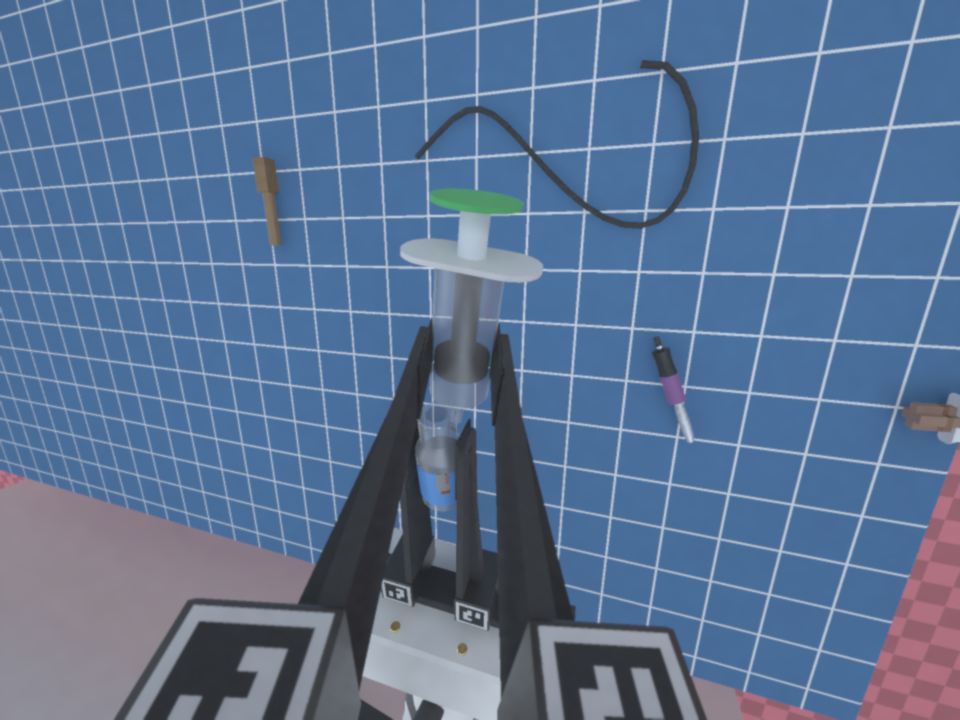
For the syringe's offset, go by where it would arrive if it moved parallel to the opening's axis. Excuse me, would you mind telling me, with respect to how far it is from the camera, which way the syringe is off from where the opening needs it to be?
Too near the camera
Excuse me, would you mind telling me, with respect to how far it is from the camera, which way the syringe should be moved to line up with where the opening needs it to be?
Farther from the camera
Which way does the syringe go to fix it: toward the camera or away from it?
Away from the camera, 7.0 mm.
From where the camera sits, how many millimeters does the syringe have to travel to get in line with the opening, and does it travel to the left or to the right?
7.0 mm, to the left
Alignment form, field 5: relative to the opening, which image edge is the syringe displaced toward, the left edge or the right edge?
Right edge
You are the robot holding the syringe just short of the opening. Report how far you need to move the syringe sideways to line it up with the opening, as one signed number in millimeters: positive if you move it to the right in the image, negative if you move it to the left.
-7.0 mm
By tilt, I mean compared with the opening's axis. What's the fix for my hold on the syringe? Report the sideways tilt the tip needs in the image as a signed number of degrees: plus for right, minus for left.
6°
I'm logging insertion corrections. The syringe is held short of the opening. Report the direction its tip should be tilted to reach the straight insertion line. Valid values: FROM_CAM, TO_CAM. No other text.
FROM_CAM
